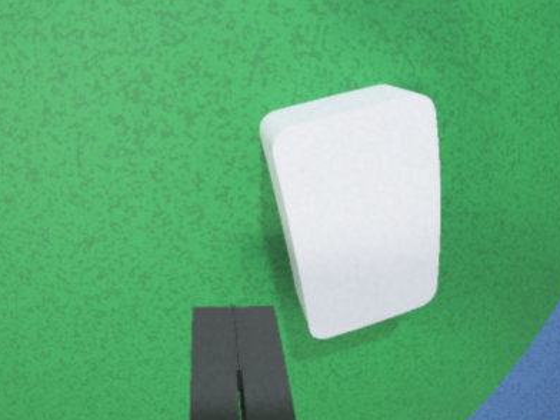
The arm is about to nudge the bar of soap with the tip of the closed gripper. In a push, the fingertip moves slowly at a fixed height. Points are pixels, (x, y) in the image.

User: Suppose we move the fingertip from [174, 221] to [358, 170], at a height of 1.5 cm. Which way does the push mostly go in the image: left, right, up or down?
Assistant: right

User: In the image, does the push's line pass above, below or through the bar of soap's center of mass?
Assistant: Above it

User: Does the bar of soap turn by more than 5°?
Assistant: Yes
